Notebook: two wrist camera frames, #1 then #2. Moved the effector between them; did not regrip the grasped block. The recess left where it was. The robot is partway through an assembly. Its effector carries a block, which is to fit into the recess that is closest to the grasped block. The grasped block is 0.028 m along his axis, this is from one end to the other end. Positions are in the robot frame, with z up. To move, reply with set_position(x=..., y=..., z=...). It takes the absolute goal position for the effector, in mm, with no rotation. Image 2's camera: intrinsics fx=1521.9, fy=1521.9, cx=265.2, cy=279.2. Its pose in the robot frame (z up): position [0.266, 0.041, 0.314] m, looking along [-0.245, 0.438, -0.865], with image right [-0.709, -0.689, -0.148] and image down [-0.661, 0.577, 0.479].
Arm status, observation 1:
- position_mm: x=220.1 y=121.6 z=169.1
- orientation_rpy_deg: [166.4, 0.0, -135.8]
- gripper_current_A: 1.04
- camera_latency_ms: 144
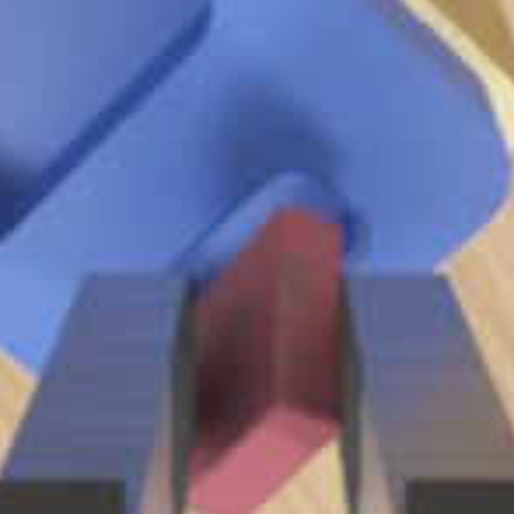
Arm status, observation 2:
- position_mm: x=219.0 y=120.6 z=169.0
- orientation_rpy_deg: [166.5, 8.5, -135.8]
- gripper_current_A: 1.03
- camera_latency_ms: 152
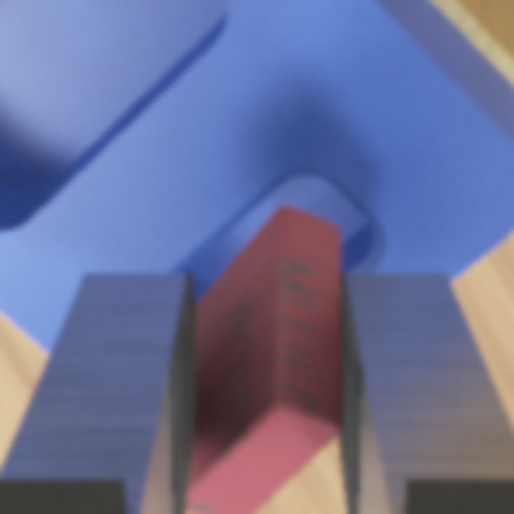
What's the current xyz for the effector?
x=219.0 y=120.6 z=169.0
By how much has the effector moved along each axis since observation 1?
x=-1.1 y=-1.0 z=-0.1
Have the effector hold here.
set_position(x=219.0, y=120.6, z=169.0)
